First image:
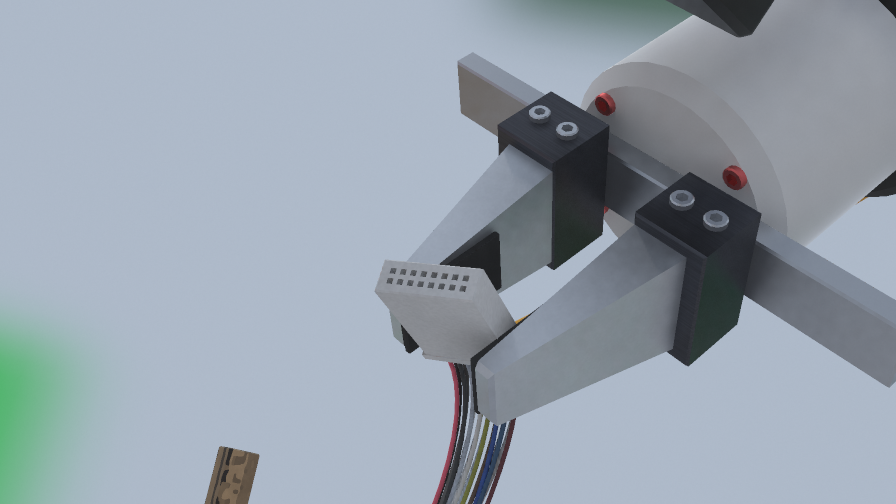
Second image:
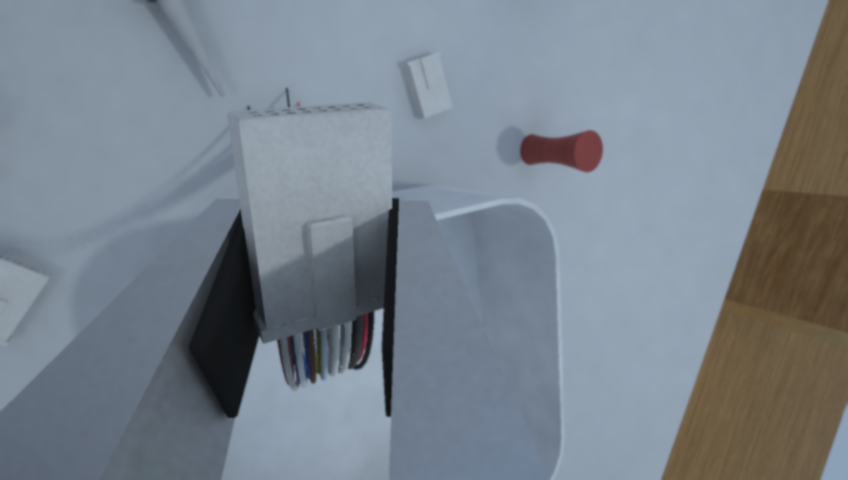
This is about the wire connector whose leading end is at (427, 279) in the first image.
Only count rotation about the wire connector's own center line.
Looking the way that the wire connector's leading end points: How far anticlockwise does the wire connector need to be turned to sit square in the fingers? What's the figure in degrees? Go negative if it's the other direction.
30
